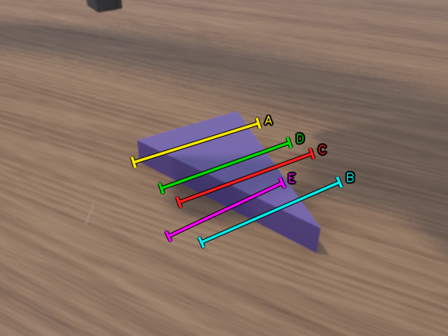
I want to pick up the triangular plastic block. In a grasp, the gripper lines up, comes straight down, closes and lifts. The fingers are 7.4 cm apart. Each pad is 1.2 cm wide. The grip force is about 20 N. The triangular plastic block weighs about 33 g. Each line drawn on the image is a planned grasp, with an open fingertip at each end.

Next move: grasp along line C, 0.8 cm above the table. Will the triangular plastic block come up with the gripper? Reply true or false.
true
